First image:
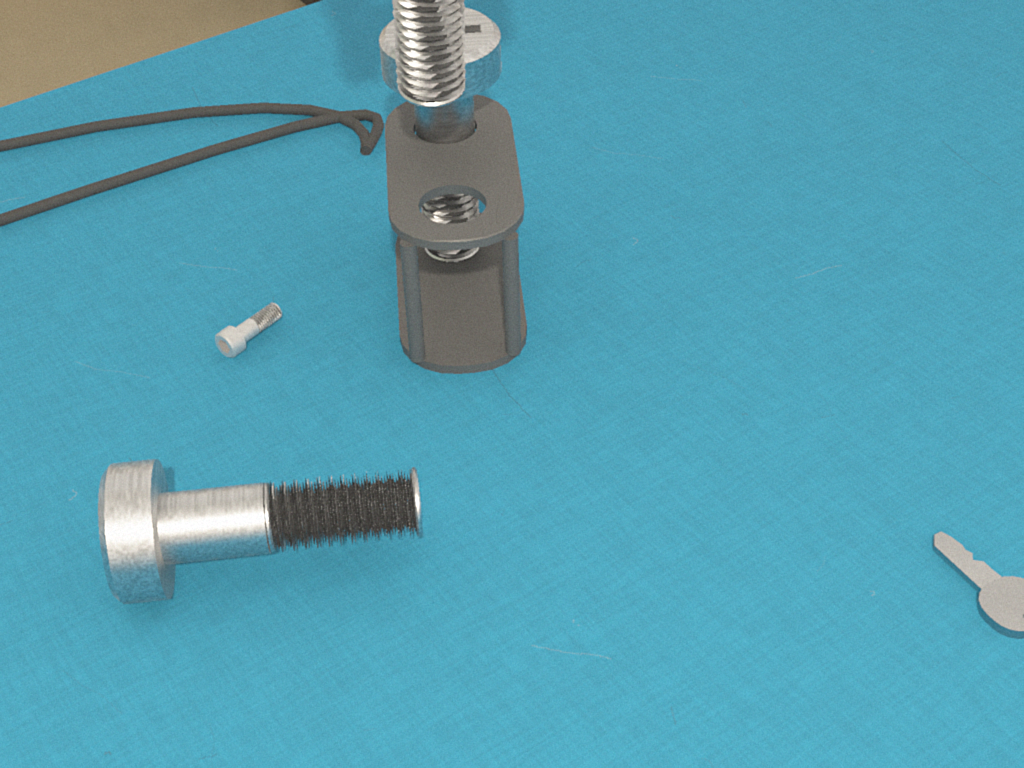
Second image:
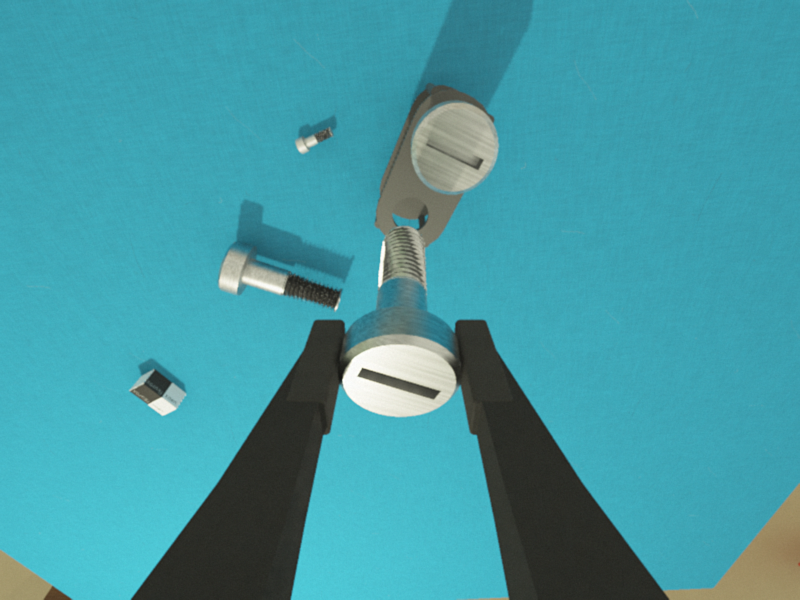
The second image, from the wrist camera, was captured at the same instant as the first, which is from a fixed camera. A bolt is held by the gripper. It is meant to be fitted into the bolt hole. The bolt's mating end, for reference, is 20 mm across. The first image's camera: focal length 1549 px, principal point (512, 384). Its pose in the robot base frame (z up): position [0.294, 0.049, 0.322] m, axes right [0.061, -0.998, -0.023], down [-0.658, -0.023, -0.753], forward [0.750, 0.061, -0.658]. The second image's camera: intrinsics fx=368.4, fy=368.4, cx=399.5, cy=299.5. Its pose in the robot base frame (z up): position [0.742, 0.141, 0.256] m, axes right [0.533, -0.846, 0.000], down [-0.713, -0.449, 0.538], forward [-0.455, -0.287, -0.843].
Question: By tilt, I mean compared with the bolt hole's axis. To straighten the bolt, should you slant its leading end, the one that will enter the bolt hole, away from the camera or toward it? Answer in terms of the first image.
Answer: toward

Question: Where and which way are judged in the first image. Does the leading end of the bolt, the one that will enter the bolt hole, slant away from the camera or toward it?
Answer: away

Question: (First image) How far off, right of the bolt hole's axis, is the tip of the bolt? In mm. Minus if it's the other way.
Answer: -4.1

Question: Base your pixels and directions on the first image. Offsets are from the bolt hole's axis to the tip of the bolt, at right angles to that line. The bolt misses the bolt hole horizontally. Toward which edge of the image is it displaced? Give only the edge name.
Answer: left

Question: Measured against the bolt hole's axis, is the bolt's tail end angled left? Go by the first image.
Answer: No

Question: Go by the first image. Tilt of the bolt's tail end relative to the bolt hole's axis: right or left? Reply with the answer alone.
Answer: Right

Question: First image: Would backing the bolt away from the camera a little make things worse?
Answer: No

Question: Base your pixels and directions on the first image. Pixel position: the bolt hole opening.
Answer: (452, 203)

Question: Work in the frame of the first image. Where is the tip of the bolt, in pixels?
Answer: (431, 88)

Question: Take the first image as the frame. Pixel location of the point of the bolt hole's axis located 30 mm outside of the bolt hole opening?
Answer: (447, 118)

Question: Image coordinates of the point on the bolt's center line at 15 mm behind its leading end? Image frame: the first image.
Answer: (430, 44)

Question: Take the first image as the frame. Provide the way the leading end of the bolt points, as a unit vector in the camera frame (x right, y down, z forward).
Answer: [-0.01, 0.67, 0.74]

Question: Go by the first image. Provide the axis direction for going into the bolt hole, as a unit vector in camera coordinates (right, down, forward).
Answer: [0.02, 0.75, 0.66]

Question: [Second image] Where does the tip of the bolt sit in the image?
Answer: (403, 243)

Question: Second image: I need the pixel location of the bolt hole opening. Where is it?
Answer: (410, 215)

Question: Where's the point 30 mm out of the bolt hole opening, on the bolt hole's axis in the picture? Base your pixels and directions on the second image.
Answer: (411, 235)

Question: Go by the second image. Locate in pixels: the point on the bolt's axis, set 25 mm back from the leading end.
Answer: (402, 273)

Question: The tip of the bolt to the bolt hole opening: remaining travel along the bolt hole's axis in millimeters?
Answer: 41.2 mm

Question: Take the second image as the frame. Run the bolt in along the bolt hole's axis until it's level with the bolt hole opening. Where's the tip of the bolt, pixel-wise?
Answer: (403, 213)

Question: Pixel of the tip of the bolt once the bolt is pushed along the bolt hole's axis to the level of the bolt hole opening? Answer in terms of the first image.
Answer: (439, 206)

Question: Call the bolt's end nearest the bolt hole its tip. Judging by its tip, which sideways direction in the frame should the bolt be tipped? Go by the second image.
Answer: Left

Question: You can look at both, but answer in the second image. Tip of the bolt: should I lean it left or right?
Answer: Left.
